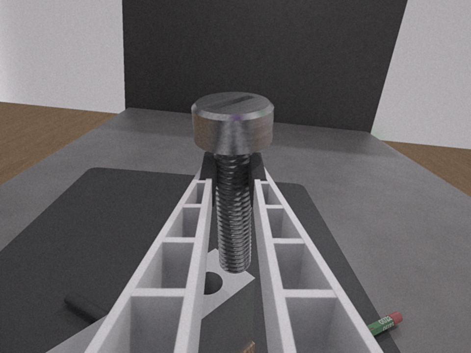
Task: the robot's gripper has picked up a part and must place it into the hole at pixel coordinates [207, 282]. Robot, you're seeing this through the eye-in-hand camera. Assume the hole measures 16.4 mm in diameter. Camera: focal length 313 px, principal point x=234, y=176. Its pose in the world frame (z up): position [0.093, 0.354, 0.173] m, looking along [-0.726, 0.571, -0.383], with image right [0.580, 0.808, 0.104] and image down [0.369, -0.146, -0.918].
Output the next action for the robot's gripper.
Tilt the part's back end 2 degrees away from the camera, pivoting on its tip. Shift the part 1.43 cm left and 0.71 cm away from the camera. Then push it straight in.
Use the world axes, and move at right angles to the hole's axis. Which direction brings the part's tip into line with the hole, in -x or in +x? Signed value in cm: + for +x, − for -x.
-1.36
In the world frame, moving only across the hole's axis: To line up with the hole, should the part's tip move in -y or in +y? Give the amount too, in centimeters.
-y, 0.82 cm
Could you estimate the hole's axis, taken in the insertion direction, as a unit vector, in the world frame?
[-0.02, 0.14, -0.99]
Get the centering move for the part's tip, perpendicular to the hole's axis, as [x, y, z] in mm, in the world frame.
[-13.6, -8.2, -0.9]
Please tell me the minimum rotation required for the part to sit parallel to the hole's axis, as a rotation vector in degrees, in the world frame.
[-2, -1, 0]
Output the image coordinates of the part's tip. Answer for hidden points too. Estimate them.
x=234, y=262
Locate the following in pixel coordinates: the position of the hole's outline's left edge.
x=192, y=283
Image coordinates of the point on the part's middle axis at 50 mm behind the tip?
x=233, y=175
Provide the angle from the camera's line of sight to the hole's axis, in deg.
43 degrees
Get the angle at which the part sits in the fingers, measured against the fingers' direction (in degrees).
86 degrees
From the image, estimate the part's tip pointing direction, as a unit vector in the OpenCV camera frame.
[0.01, 0.86, 0.51]
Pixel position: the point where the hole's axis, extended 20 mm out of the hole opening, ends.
x=206, y=254
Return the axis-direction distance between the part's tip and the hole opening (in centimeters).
2.10 cm
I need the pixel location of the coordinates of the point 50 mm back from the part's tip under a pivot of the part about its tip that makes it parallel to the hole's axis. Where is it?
x=235, y=173
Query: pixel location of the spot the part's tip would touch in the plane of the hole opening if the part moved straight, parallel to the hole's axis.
x=234, y=292
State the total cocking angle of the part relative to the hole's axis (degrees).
2 degrees
